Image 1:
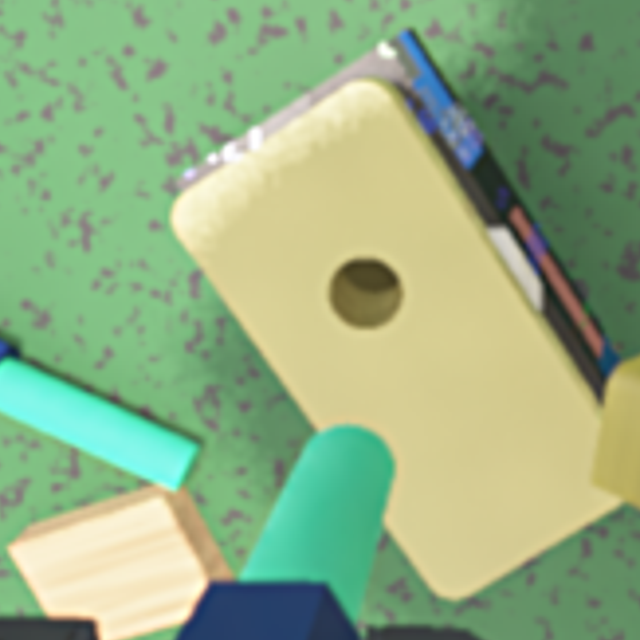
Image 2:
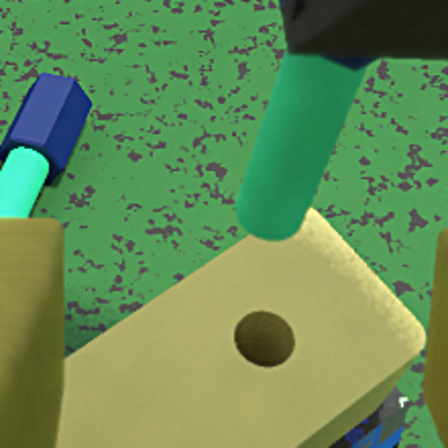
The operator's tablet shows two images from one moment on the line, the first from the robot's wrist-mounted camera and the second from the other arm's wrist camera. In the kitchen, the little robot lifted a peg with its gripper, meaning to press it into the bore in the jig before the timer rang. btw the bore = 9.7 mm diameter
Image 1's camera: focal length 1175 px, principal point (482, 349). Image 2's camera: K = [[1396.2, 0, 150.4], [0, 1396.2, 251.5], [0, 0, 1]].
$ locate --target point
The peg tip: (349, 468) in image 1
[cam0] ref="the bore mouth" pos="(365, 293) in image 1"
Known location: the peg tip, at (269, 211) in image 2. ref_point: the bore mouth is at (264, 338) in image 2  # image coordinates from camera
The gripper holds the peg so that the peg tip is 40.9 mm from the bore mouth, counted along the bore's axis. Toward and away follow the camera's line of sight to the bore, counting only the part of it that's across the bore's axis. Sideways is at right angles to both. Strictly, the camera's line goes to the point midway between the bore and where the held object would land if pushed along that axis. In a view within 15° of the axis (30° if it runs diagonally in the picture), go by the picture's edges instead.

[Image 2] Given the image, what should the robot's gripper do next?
Swing the peg's tail end 3.2° toward the viewer, pivoting on its leading end. Shift the peg 7 mm to the right and 5 mm away from the viewer. Then push it straight in.
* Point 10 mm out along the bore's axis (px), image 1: (361, 311)
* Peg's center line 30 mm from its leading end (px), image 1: (292, 617)
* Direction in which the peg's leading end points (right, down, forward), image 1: [0.02, -0.25, 0.97]
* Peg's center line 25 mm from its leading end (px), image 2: (314, 89)
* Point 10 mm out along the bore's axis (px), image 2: (278, 310)
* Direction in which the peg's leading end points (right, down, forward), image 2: [-0.13, 0.53, 0.84]
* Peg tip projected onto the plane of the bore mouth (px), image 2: (212, 343)
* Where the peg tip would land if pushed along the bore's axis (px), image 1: (370, 357)
